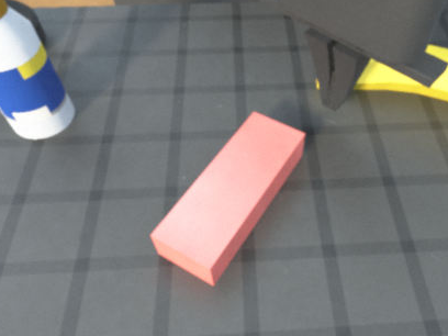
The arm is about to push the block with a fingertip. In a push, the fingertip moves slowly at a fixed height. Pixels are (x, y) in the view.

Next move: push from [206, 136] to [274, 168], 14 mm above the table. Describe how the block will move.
It slides, and turns clockwise by about 35° (seen from above).

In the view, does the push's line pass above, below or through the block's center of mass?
Above it

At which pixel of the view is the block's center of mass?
[235, 190]

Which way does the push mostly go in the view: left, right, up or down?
right
